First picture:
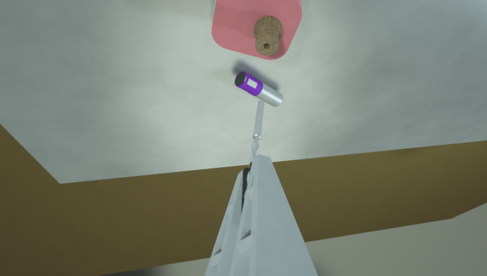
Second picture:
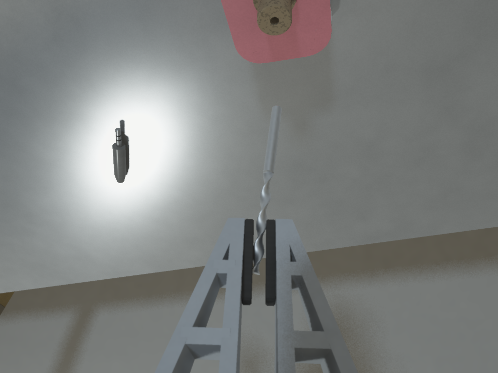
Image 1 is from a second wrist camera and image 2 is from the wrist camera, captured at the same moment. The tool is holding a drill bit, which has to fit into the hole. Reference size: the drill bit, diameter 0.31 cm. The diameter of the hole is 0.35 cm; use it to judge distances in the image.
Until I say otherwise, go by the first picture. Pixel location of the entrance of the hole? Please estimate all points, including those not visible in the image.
(266, 46)

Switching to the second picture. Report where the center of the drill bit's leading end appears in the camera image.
(277, 108)

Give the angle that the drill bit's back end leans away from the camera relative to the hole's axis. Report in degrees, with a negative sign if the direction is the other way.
+5

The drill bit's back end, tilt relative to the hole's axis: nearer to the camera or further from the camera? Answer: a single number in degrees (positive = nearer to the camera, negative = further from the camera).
-5

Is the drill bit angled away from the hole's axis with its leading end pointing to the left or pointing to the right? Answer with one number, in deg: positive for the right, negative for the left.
+6

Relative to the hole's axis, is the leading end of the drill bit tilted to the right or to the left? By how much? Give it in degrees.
6° right

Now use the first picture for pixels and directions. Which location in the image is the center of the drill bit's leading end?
(261, 102)

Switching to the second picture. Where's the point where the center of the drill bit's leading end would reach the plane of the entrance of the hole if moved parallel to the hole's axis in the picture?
(276, 22)

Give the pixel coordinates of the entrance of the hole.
(274, 21)

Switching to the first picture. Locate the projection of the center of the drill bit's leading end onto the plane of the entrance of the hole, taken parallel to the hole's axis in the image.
(265, 46)

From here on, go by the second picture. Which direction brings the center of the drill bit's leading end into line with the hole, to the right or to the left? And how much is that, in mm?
0.7 mm left

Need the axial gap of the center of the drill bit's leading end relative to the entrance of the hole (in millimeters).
42.9

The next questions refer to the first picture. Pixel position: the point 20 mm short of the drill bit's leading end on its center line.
(257, 132)

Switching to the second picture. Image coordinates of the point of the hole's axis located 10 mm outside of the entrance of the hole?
(274, 38)

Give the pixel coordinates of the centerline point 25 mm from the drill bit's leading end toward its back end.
(267, 178)
